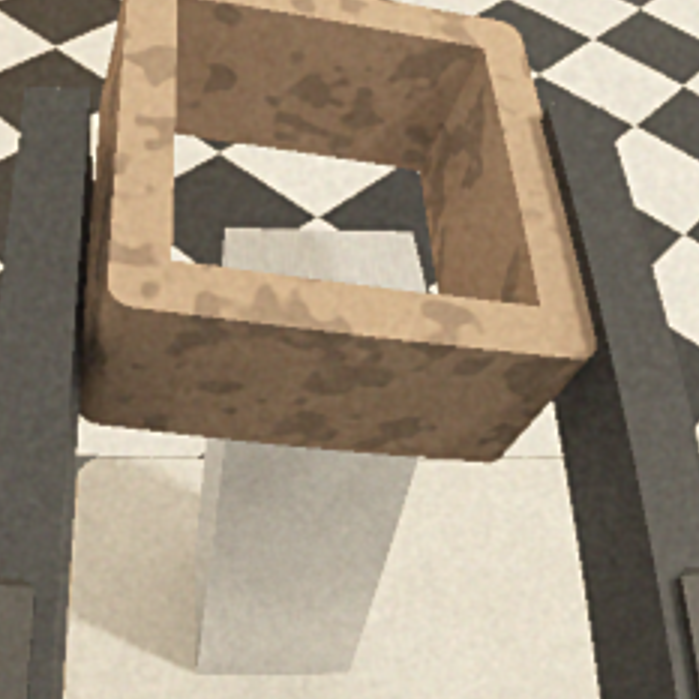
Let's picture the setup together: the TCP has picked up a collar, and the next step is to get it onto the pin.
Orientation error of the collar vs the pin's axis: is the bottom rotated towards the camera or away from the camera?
away
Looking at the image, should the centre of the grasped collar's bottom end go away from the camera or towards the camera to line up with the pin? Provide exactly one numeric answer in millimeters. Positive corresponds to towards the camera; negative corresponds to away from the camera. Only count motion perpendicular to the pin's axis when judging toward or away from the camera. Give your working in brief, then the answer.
Bottom at (291, 267), pin at (329, 295)
Gap along the axis ≈ 12.2 mm
Pushed straight on, it lands at (273, 390)
Its miss has a component of 102.0 px towards the camera
Scale that way ≈ 9.2 px/mm
Offset = 102.0 / 9.2 = 11.1 mm
So: -11.1
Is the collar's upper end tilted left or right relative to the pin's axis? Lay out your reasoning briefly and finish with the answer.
Bottom at (291, 267)
10 mm back along its center line: (336, 169)
If it were straight, that would be at (308, 144)
The difference has a component of 31.8 px right
At about 16.48 px/mm, that's 31.8 / 16.48 = 1.9 mm
Its upper end leans asin(1.9 / 10) = 11° that way, so its bottom points left
So: right
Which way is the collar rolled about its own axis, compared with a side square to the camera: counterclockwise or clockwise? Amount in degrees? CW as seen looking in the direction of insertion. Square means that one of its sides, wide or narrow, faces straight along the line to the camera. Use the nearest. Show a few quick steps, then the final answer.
Across its bottom, its midline runs from (88, 239) to (478, 291)
Square to the camera, that would run from (108, 181) to (475, 352)
So it's rolled about 22° counterclockwise
So: counterclockwise, 22 deg
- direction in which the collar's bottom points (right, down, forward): [-0.16, 0.64, 0.75]
